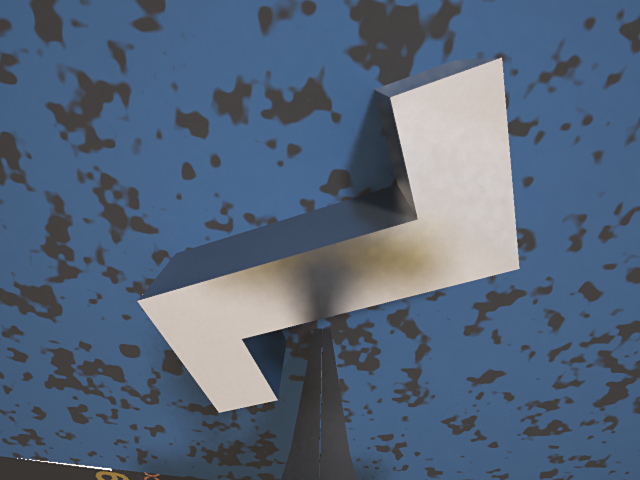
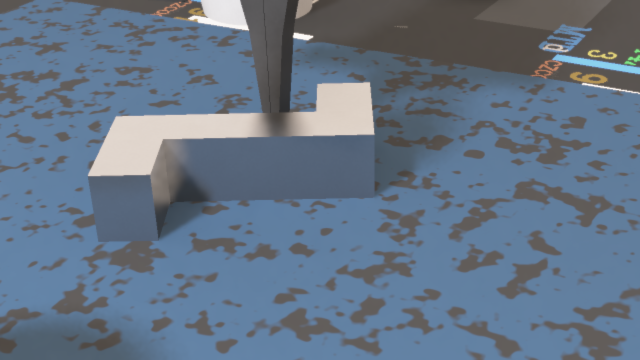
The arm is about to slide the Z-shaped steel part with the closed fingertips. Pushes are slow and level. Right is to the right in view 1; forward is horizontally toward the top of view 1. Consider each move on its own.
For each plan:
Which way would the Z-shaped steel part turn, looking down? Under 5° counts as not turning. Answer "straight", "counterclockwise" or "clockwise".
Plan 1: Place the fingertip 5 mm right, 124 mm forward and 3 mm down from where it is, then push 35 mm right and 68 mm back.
clockwise
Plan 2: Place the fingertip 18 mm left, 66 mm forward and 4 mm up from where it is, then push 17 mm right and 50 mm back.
counterclockwise
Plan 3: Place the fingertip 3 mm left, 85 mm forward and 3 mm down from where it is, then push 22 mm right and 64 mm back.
clockwise
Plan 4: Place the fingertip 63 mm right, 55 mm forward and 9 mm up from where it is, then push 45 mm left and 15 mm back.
straight
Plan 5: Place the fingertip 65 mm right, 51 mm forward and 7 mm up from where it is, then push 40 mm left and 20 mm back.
clockwise
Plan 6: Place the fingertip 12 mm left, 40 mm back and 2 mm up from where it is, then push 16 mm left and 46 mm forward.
clockwise
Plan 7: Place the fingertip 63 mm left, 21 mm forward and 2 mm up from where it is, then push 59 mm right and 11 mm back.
counterclockwise
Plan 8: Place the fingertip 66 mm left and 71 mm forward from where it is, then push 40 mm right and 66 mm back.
counterclockwise
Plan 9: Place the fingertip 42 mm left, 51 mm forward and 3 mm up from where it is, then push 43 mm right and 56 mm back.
counterclockwise
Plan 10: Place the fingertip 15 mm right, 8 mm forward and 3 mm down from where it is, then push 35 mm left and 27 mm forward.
clockwise
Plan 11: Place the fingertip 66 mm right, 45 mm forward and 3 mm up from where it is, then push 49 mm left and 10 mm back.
straight
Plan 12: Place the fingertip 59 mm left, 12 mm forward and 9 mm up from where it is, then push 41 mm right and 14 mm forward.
straight
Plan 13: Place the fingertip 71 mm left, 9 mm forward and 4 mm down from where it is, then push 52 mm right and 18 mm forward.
straight
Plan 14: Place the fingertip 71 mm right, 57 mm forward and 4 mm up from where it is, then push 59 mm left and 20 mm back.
straight
